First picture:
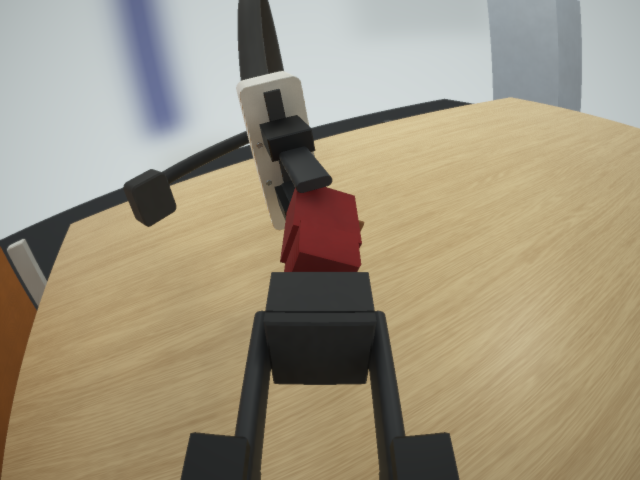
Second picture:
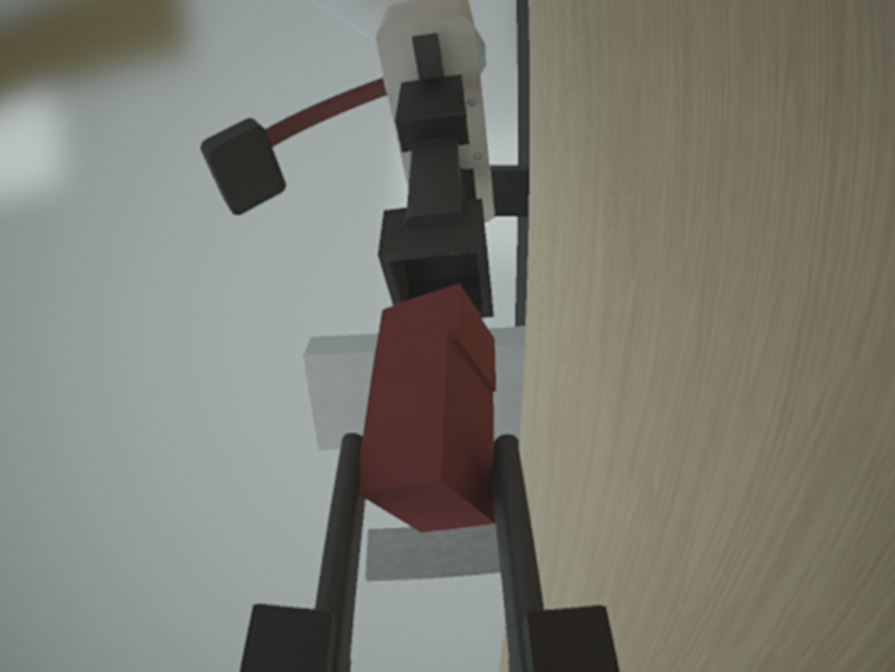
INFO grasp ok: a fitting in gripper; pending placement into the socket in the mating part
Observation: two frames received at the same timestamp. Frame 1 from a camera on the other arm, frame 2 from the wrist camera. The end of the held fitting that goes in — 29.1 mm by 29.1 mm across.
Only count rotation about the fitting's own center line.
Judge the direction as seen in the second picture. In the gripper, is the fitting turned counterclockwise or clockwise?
counterclockwise
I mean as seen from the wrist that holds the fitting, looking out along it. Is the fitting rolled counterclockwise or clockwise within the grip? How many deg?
counterclockwise, 28 deg
